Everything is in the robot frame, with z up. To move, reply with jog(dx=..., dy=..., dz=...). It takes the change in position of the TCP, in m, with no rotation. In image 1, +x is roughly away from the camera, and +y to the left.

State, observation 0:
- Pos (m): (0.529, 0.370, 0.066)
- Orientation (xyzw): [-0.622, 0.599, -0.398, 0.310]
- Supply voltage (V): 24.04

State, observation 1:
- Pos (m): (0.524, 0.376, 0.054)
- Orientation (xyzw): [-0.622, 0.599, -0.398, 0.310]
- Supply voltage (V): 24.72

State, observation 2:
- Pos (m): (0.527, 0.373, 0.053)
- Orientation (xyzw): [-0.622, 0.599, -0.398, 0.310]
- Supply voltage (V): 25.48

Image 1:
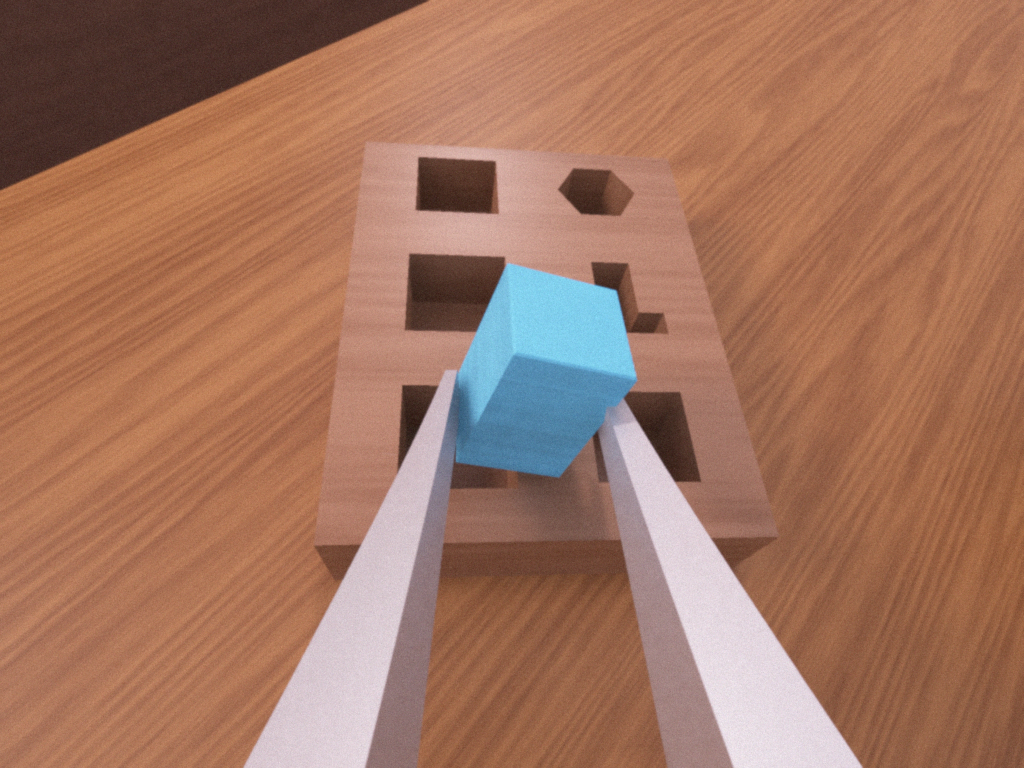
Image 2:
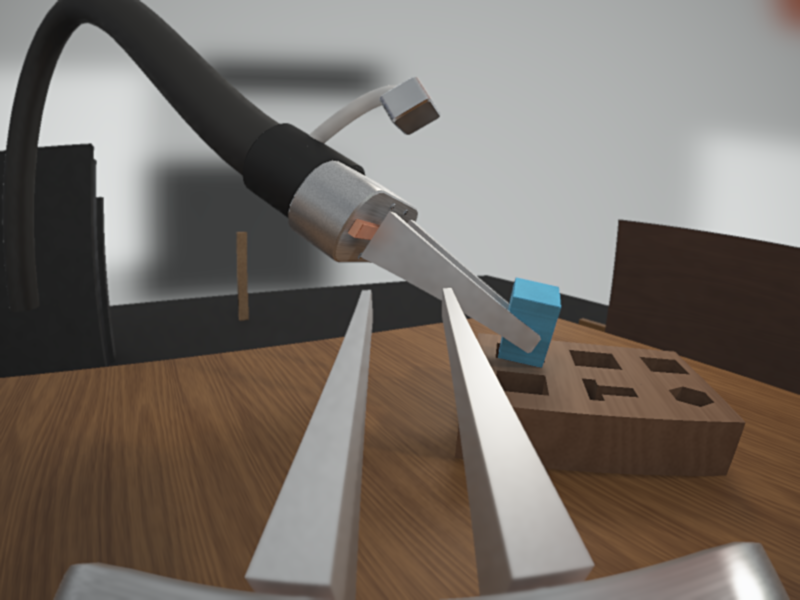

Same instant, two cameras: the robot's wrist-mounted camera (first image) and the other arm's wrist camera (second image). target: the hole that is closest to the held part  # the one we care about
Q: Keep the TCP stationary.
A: jog(dx=0.000, dy=0.000, dz=0.000)
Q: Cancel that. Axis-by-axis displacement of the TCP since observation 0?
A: (-0.002, 0.003, -0.013)
